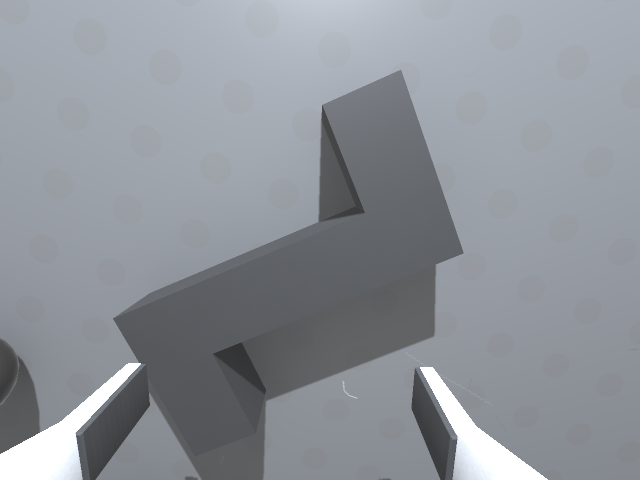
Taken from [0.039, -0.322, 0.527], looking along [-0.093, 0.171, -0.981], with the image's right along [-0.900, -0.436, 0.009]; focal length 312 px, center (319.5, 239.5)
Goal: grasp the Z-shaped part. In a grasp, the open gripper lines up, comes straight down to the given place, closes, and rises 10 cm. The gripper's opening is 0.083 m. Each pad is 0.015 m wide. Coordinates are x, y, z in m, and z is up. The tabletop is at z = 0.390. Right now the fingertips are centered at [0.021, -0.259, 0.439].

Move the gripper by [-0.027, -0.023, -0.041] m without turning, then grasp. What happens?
A finger hits the Z-shaped part on the way in.
